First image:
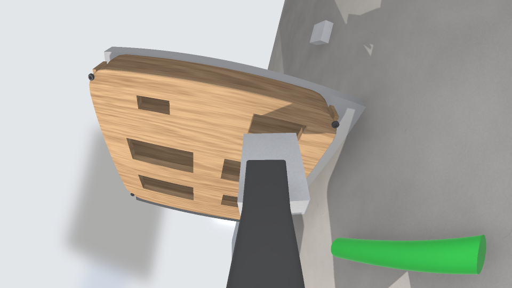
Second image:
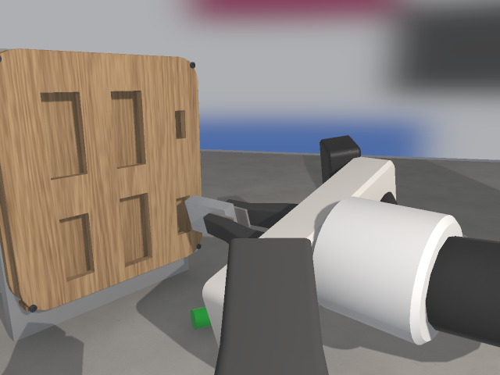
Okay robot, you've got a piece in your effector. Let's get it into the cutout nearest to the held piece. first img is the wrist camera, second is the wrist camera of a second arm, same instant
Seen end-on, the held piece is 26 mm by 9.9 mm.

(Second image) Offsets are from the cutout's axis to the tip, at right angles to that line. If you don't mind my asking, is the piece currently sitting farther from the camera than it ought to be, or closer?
closer
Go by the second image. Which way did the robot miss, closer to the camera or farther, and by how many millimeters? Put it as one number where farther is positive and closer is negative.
-1.9 mm
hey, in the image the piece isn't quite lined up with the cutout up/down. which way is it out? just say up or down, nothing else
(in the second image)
up
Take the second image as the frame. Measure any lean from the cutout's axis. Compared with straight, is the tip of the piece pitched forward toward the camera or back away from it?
The tip is pitched forward toward the camera.
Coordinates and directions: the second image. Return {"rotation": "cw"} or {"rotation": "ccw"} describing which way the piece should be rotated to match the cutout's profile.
{"rotation": "cw"}
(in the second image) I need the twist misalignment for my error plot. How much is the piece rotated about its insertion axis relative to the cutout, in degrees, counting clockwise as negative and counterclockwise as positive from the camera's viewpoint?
17°
